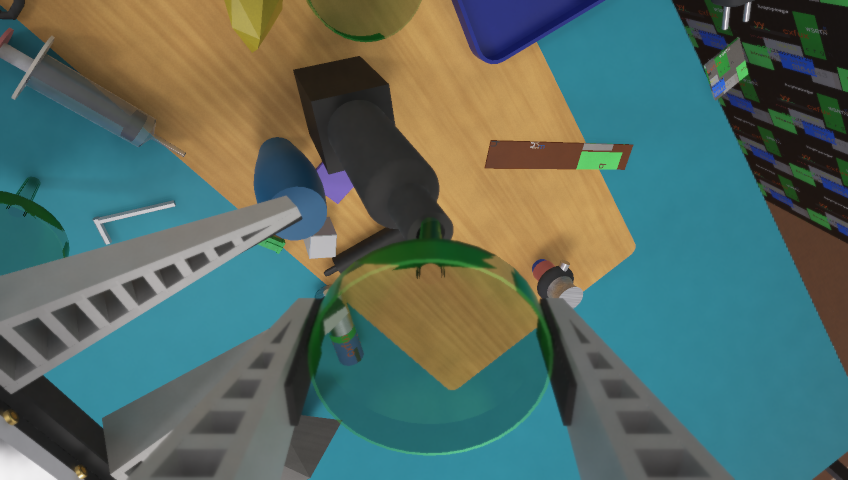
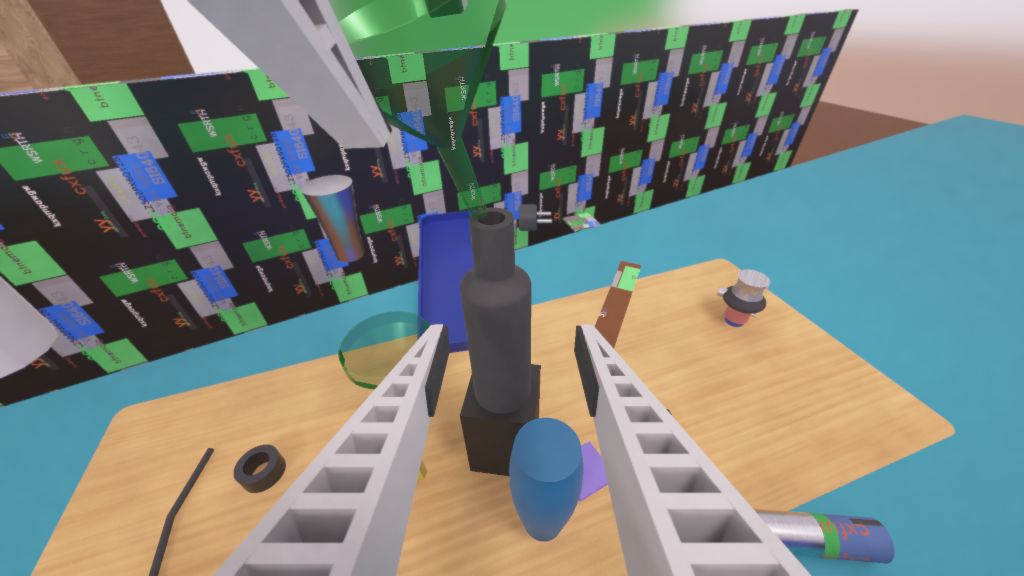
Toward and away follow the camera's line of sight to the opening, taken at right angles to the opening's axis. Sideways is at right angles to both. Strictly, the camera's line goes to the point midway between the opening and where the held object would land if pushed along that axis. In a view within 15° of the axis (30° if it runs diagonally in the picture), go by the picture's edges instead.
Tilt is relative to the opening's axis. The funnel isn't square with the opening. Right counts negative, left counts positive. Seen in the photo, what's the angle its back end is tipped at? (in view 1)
14°

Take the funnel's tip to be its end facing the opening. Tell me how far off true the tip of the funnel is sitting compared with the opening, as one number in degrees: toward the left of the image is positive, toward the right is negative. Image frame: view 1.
-14°

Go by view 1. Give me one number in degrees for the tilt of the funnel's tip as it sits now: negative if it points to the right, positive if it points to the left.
-14°

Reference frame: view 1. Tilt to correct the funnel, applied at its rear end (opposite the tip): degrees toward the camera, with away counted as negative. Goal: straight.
-16°

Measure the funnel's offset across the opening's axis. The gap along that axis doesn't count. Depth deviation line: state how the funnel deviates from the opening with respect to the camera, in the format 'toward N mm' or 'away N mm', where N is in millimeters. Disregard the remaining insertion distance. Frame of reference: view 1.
toward 4.6 mm

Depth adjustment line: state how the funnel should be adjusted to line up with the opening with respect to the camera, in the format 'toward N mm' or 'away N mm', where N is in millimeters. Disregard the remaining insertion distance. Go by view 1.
away 4.6 mm

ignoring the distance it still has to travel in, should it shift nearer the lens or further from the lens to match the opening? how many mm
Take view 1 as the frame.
further from the lens, 4.6 mm
